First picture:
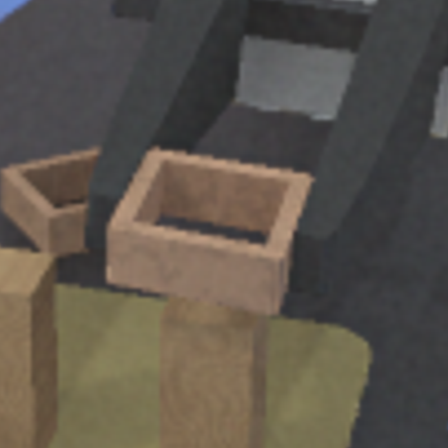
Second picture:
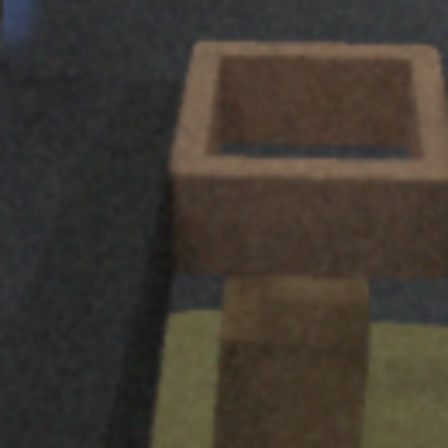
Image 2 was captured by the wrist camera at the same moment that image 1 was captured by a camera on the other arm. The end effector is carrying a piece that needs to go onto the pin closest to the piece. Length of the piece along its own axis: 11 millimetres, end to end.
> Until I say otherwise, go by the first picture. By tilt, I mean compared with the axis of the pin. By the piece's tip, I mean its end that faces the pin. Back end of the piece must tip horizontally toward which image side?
Left
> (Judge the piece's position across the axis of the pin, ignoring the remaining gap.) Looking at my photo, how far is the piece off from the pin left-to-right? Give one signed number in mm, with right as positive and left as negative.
-1.5 mm
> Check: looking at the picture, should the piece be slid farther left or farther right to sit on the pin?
Farther right
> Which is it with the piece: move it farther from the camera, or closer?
Move it farther from the camera, 2.3 mm.
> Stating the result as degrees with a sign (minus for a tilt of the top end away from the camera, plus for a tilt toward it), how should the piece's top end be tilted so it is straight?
-4°
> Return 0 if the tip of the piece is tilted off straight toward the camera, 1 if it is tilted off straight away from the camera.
1
